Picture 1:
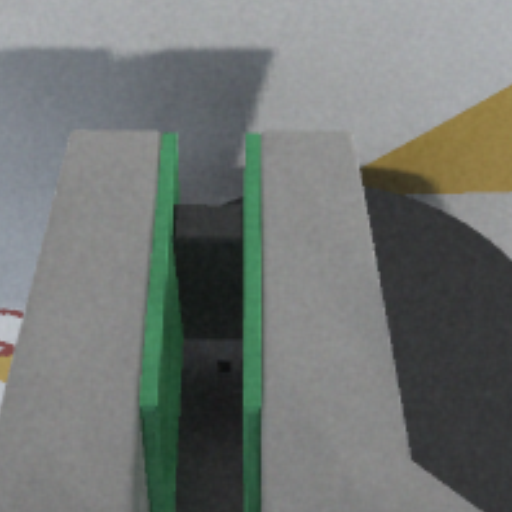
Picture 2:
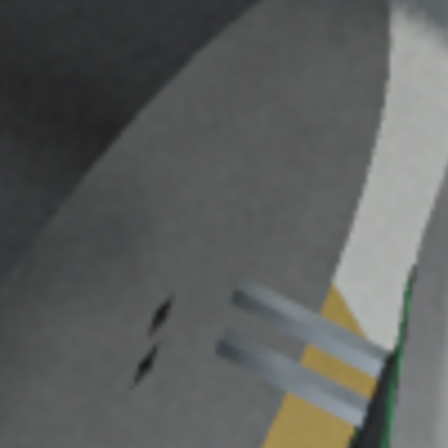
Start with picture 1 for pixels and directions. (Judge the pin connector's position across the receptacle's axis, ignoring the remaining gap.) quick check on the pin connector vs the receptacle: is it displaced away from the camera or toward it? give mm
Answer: away from the camera, 1.1 mm
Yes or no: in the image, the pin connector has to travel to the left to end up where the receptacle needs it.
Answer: No
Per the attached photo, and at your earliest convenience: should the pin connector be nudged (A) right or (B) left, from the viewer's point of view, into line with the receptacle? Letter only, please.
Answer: A
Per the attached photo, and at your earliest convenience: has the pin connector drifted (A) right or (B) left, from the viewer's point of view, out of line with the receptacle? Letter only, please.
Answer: B
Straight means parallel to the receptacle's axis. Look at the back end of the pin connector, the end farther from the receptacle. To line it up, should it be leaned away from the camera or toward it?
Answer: Toward it
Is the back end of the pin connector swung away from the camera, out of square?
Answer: Yes
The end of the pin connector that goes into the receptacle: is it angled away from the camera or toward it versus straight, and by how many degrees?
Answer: Toward the camera, 2°
